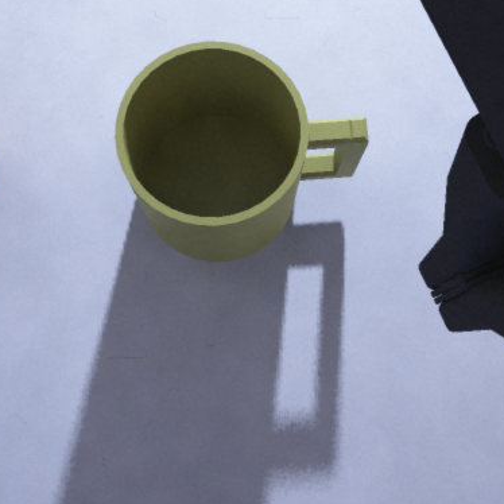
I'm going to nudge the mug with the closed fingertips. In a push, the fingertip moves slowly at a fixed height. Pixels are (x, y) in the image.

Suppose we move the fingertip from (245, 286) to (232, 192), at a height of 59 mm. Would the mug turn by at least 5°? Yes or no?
No
